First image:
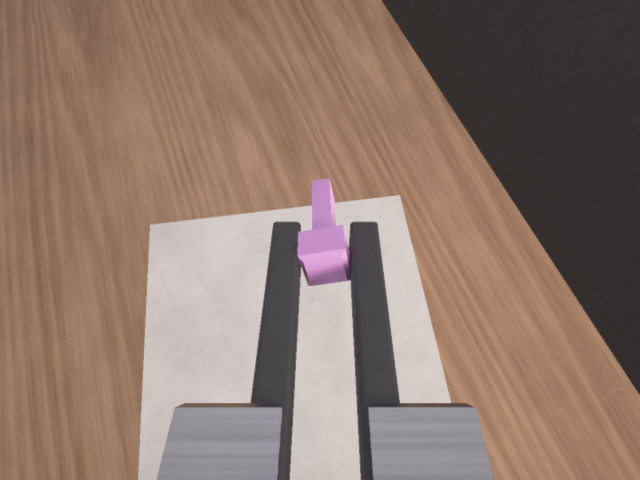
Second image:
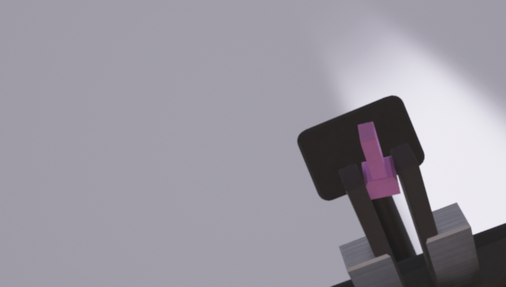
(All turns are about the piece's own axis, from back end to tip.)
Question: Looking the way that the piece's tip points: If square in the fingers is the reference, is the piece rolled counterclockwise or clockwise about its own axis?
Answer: counterclockwise
